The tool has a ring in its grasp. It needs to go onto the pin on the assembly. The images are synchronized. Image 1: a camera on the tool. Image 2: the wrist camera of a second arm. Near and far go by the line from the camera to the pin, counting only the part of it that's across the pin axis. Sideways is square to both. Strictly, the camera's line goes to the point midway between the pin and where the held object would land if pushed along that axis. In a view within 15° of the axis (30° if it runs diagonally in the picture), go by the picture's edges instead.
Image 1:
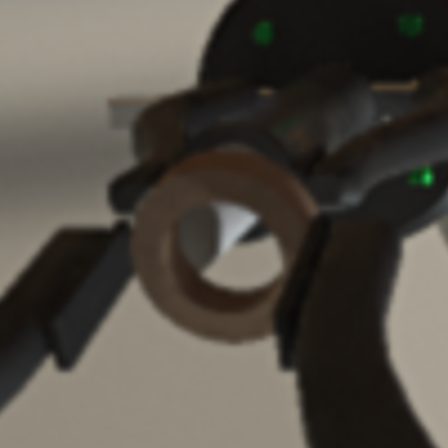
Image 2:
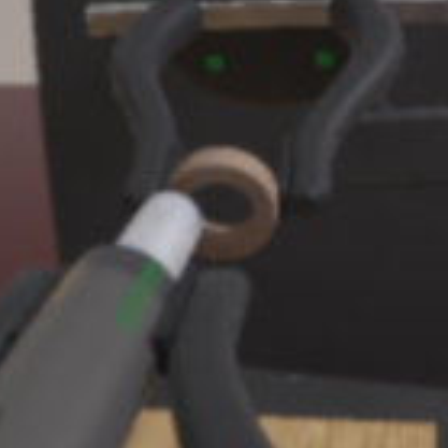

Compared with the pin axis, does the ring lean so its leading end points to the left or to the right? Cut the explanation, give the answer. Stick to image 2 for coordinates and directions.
right
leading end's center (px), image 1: (234, 235)
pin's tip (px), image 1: (176, 231)
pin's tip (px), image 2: (170, 222)
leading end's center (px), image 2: (219, 214)
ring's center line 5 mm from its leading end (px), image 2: (222, 200)
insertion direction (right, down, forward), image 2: [0.02, 0.35, -0.94]
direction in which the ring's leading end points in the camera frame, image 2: [0.06, 0.53, -0.84]
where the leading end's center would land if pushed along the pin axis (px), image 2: (215, 223)
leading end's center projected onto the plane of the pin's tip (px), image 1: (243, 227)
